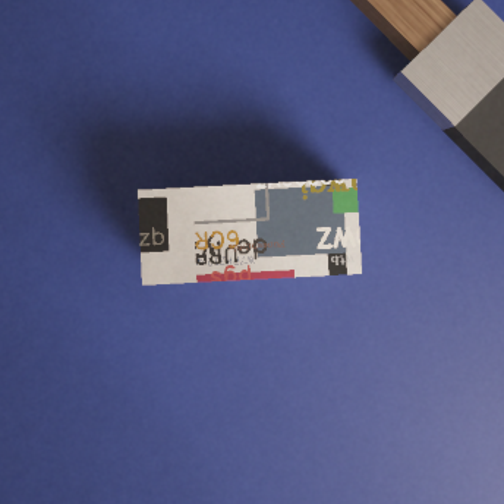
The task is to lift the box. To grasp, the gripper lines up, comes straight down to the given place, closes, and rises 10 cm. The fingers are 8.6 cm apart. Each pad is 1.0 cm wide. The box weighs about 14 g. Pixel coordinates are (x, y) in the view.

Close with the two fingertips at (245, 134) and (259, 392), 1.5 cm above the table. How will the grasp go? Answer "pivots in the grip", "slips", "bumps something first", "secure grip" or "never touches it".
secure grip
